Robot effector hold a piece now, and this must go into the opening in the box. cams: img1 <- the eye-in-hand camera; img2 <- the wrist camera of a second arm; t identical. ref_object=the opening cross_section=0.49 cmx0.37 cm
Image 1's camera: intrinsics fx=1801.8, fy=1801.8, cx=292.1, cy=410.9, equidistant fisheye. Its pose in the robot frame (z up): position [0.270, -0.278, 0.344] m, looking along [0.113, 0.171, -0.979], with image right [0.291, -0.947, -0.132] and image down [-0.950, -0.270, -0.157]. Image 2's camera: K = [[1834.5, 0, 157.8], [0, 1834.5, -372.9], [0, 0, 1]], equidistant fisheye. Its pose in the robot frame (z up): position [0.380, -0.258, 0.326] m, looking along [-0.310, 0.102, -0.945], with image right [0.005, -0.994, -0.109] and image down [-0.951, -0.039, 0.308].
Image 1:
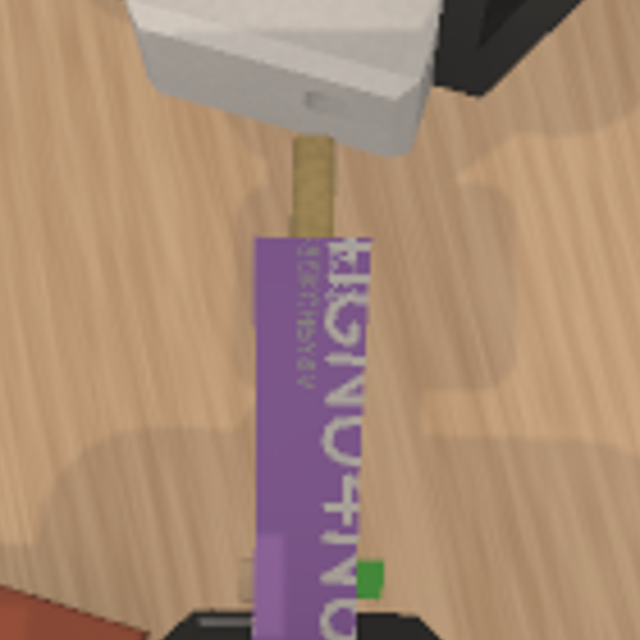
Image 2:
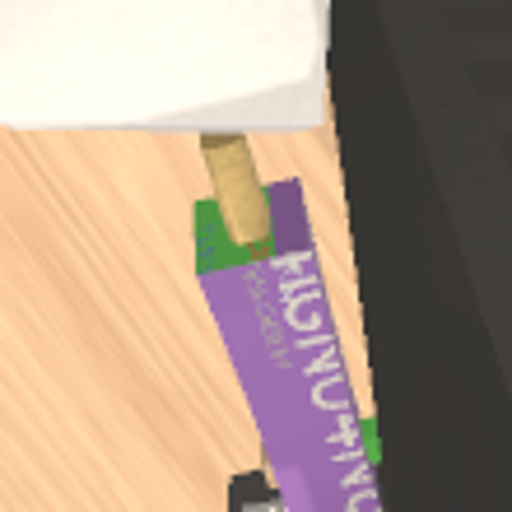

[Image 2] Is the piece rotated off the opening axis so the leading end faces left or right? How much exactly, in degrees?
16° left

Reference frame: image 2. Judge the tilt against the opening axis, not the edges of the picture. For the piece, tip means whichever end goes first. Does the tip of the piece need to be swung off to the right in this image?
Yes.

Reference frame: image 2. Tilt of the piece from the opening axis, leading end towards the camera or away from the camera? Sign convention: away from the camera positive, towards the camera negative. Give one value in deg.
-1

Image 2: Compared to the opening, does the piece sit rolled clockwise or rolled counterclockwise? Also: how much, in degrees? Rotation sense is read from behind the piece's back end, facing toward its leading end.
Hard to tell from this view: probably between 31° clockwise and 4° counterclockwise. I'd look again from closer, or from another side.
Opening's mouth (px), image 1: (327, 104)
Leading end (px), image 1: (314, 143)
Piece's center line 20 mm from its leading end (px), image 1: (309, 403)
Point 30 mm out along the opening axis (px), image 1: (207, 478)
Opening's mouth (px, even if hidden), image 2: (221, 92)
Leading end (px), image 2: (220, 131)
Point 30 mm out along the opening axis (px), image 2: (211, 408)
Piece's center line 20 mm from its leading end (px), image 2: (284, 336)
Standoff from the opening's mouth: 3 mm
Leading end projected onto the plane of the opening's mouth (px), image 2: (221, 93)
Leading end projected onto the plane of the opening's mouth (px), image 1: (327, 104)

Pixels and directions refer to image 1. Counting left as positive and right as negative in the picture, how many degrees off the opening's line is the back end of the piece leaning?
-16°

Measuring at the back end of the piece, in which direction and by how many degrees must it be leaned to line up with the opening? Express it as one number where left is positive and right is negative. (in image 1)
+16°
